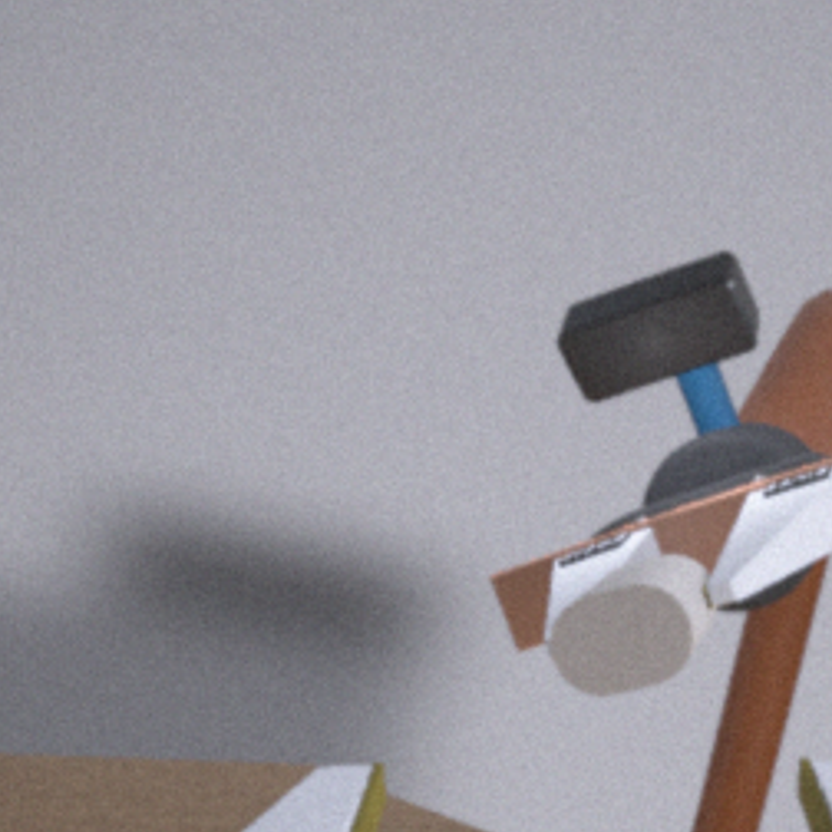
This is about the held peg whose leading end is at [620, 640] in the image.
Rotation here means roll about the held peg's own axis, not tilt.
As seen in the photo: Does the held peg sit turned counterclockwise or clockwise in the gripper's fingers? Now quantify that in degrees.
4 deg clockwise
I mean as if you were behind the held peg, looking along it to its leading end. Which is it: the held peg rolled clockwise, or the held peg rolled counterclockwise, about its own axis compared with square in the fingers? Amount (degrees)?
4 deg counterclockwise
